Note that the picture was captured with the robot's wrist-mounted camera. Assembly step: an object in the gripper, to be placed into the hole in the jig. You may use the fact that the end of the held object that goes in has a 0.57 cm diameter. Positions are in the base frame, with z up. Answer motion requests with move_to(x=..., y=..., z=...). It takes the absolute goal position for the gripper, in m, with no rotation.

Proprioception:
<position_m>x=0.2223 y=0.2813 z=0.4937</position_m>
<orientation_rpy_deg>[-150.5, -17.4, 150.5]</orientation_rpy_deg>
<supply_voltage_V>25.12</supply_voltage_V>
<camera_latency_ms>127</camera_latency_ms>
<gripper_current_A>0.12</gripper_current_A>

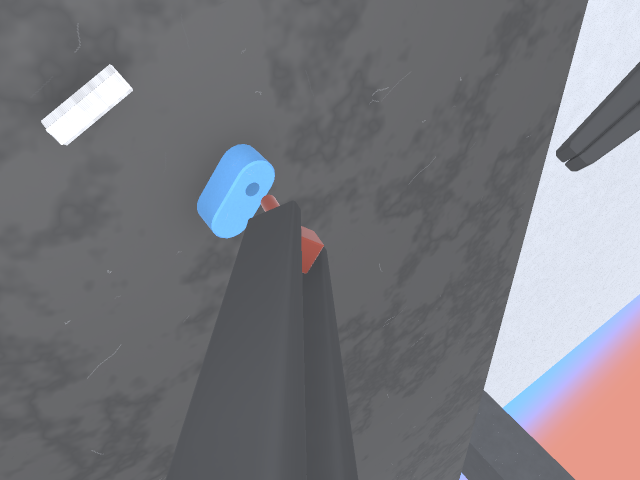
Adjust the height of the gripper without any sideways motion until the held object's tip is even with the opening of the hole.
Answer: move_to(x=0.2223, y=0.2813, z=0.4843)

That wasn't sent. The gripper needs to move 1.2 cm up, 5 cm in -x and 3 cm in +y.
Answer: move_to(x=0.1723, y=0.3113, z=0.5057)

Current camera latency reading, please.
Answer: 127 ms
